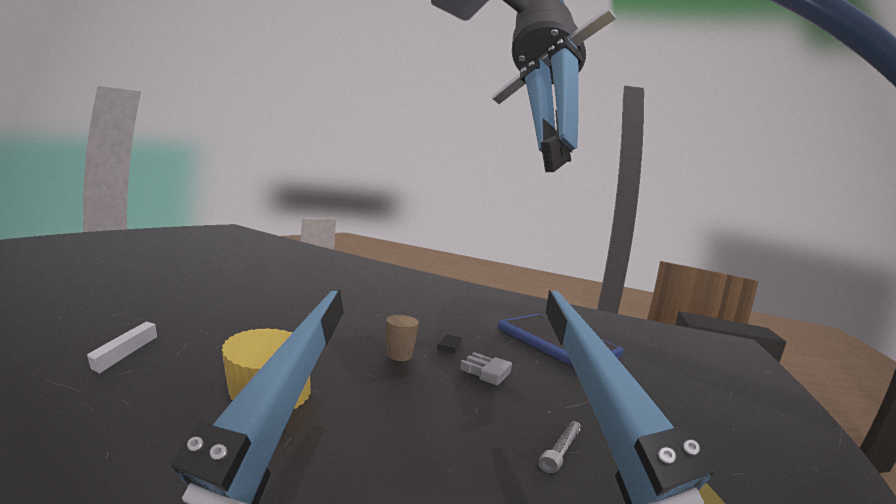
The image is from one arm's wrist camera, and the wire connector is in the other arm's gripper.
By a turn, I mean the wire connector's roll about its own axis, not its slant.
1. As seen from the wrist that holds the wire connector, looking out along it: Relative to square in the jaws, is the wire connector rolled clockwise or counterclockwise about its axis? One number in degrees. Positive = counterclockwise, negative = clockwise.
+25
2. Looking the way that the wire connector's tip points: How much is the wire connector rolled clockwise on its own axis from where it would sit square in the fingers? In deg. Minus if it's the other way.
-25
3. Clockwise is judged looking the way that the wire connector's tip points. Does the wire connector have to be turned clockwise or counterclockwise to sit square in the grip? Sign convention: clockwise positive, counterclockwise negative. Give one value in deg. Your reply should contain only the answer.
+25
